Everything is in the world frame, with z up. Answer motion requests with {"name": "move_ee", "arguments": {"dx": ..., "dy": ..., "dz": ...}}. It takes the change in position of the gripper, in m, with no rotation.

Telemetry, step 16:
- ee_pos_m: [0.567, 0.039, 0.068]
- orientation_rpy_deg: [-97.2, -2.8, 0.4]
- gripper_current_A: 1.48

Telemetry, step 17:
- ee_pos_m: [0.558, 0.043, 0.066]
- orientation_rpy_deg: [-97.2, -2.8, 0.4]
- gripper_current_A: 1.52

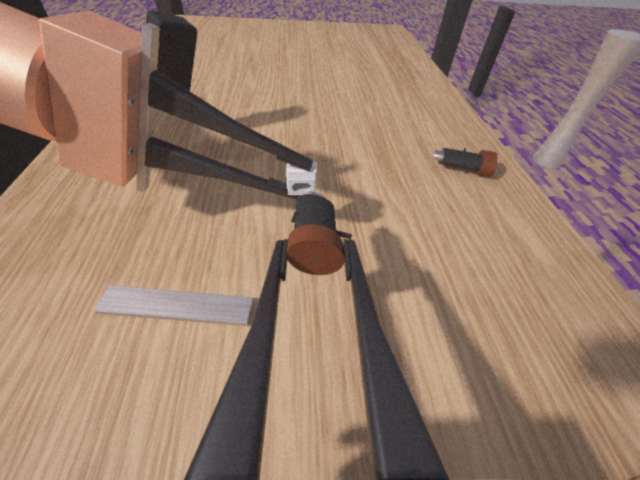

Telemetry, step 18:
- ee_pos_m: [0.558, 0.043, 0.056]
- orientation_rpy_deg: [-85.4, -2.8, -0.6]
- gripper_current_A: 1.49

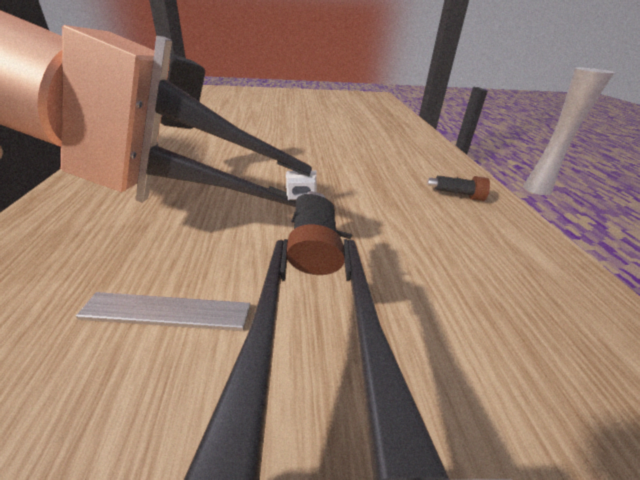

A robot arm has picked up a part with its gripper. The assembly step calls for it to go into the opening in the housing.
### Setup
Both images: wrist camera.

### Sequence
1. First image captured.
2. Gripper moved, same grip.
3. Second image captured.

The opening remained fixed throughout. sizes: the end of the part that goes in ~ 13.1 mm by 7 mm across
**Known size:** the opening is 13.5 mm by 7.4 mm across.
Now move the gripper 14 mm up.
{"name": "move_ee", "arguments": {"dx": 0.000, "dy": 0.000, "dz": 0.014}}
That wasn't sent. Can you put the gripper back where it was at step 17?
{"name": "move_ee", "arguments": {"dx": 0.000, "dy": 0.000, "dz": 0.010}}
